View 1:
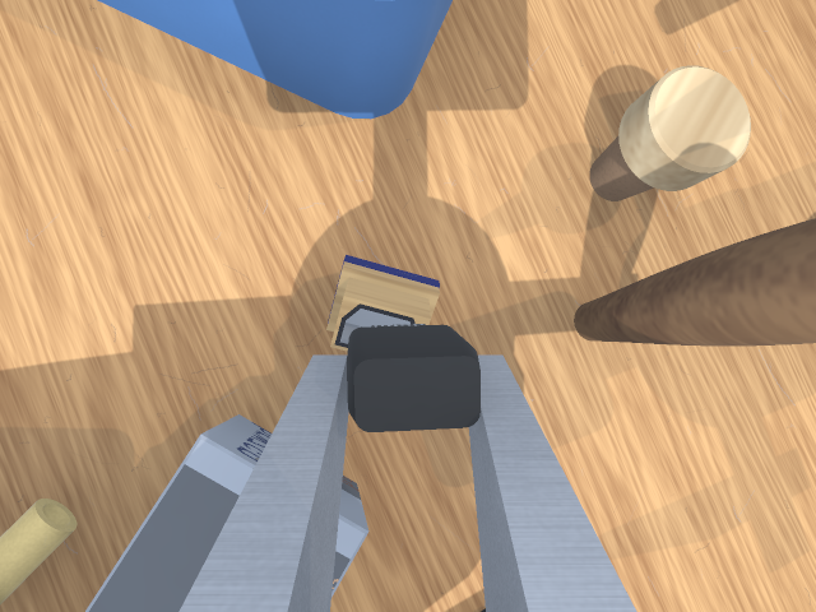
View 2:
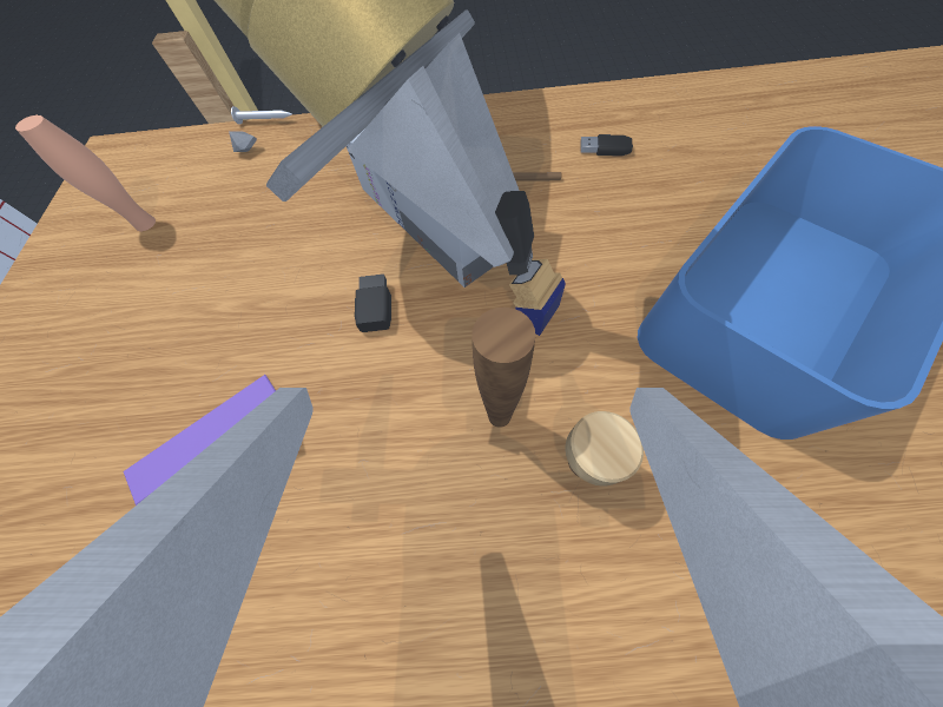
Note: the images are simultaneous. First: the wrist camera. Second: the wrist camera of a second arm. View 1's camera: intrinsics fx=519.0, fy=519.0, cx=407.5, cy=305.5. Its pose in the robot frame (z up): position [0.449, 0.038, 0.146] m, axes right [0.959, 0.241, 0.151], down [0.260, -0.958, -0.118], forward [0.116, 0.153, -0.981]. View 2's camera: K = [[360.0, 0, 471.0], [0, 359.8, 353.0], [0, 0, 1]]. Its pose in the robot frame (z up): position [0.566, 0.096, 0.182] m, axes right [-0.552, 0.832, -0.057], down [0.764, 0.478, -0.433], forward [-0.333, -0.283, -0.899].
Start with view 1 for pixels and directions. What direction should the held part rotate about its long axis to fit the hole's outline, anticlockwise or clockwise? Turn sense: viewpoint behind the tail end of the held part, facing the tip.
clockwise

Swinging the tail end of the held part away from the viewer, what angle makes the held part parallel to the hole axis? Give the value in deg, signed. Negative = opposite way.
18

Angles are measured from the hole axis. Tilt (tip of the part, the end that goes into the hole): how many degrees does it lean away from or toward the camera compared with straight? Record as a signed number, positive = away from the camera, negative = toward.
18°

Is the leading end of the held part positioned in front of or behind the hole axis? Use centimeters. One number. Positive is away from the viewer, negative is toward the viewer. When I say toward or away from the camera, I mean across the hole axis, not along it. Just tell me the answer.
-0.18

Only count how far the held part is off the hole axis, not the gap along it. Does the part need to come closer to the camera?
No.

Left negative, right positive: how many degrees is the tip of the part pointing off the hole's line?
-4°

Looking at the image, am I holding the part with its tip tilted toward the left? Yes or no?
Yes
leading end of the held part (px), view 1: (398, 345)
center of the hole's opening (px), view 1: (379, 333)
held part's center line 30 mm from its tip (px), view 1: (415, 386)
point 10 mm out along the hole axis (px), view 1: (377, 356)
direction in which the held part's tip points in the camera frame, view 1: [-0.10, -0.12, 0.99]
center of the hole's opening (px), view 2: (528, 272)
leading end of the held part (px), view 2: (521, 264)
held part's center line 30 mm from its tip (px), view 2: (511, 212)
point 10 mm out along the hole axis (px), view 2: (520, 256)
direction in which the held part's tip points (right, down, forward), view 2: [0.26, 0.53, 0.81]
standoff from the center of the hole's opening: 0.84 cm
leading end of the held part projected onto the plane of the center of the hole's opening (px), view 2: (528, 277)
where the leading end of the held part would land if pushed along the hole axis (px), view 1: (399, 327)
